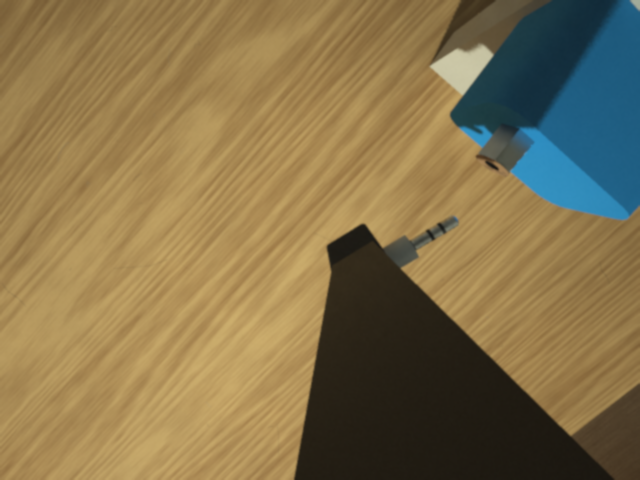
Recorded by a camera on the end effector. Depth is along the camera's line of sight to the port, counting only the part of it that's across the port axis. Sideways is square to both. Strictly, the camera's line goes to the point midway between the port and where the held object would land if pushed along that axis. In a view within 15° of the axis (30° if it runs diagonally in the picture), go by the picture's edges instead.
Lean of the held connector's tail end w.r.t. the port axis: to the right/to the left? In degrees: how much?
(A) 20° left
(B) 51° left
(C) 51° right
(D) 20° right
A

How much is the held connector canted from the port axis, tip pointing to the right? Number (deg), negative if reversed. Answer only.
+20

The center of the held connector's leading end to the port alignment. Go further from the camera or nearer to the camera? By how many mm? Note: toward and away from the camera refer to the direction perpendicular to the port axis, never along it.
nearer, 1.8 mm

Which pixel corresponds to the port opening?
(492, 165)

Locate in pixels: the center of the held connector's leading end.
(456, 219)

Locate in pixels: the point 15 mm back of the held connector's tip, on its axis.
(408, 248)

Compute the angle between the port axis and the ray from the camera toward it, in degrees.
75°

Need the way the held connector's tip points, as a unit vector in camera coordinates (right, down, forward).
[0.84, -0.52, -0.12]

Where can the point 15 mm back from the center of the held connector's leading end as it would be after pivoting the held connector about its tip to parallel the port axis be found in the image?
(421, 262)

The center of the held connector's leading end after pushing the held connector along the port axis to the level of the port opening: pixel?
(496, 170)
